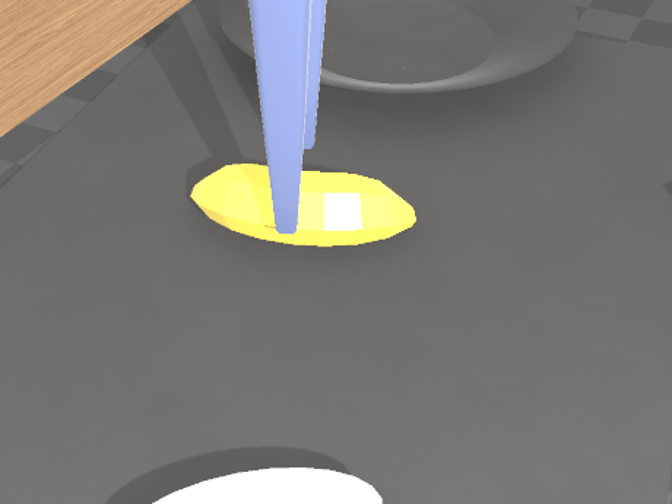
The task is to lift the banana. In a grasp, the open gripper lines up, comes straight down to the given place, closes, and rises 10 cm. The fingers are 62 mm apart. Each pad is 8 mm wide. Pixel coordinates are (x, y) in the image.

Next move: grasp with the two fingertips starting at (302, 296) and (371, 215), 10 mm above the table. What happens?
A finger hits the banana on the way in.
